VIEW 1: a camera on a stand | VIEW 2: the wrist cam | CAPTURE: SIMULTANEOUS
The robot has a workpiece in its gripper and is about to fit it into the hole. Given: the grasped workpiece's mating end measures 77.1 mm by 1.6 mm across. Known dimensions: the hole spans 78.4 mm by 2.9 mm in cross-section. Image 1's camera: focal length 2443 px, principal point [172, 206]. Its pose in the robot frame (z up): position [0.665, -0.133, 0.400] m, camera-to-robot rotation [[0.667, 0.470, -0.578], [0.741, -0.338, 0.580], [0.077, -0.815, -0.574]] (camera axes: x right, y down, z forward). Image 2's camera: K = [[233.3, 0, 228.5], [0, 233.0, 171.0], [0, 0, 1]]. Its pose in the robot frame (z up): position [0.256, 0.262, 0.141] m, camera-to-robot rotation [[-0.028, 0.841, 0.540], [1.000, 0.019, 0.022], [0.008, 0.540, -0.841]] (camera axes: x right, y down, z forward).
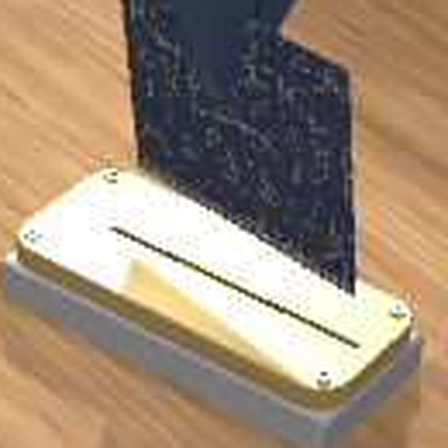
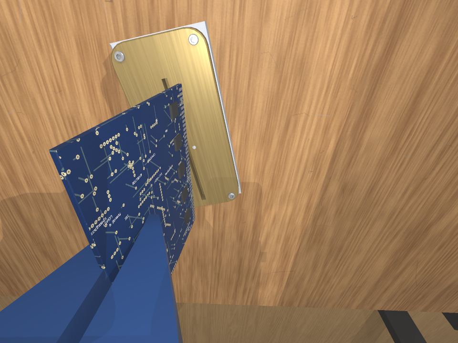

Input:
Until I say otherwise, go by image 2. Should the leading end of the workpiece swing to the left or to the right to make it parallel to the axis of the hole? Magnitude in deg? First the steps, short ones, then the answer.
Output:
Leading end at [188, 161]
50 mm back along its center line: [142, 230]
If it were straight, that would be at [167, 235]
The difference has a component of 25.9 px to the left
At about 3.04 px/mm, that's 25.9 / 3.04 = 8.5 mm
Its rear end leans asin(8.5 / 50) = 10° that way, so its leading end points to the right
Answer: Left, 10 deg
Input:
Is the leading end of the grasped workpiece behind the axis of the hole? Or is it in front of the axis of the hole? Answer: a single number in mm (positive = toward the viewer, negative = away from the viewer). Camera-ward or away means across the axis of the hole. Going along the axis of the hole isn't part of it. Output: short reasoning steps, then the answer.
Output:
Image 2: leading end at [188, 161], hole at [187, 148]
Image 1: leading end at [243, 229], hole at [231, 285]
Let g be the gap along the axis, d the offset away from image 2's camera, and s the offset to the right in image 2
s ≈ 2.6 mm
In image 2 it looks 6.4 mm out along the axis: 0.48 g + 0.88 d - 0.02 s = 6.4
In image 1 it looks 14.7 mm out along the axis: 0.8 g - 0.52 d + 0.29 s = 14.7
Solving: g = 16.4 mm, d = -1.6 mm
Answer: +1.6
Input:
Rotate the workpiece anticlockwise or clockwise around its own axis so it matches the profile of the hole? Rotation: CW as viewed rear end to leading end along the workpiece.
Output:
Anticlockwise
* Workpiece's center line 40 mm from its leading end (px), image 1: [235, 106]
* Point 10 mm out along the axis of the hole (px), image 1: [235, 254]
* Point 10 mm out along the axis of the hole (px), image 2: [184, 156]
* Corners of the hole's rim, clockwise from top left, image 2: [161, 80], [167, 78], [205, 198], [201, 199]
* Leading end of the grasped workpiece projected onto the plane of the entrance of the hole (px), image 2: [192, 147]
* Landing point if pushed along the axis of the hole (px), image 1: [237, 279]
